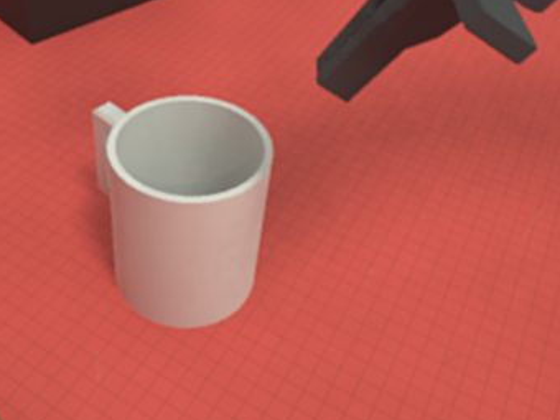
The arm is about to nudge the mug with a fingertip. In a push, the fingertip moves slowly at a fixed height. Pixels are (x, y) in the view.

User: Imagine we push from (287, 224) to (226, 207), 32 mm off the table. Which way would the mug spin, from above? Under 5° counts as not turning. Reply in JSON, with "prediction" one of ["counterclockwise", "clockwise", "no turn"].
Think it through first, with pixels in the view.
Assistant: In the view, it goes mostly left.
The center of mass is at (178, 214). Projected to the push's height, it's at (178, 223).
The push's line passes above the center of mass.
Pushing left, above the center of mass, turns it counterclockwise.
Answer: {"prediction": "counterclockwise"}
